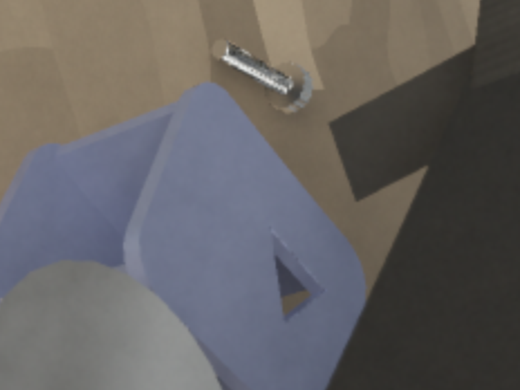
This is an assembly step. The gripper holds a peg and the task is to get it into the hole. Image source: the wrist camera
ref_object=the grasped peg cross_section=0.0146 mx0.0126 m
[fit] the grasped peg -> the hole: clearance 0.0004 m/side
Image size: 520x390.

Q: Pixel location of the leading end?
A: (354, 170)

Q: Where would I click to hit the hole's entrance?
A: (294, 280)

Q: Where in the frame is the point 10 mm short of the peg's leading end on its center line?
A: (408, 141)

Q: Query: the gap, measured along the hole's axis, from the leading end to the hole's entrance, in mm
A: 18.2

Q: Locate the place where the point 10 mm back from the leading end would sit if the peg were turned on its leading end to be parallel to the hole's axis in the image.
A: (409, 150)

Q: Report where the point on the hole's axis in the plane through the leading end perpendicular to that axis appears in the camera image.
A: (389, 250)

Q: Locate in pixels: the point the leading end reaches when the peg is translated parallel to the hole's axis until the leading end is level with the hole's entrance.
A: (260, 202)

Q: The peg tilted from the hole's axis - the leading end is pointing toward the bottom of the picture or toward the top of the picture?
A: Down

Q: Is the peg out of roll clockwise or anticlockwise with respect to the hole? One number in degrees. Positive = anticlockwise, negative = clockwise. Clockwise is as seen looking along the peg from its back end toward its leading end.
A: -1

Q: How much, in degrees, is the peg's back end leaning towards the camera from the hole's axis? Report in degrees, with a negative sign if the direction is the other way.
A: -9

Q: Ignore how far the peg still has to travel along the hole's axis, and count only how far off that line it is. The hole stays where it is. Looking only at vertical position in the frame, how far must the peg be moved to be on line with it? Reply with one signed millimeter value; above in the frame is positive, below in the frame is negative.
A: -13.7 mm

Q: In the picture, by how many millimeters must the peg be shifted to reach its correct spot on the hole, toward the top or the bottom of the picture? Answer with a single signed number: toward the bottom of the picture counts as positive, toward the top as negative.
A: +13.7 mm
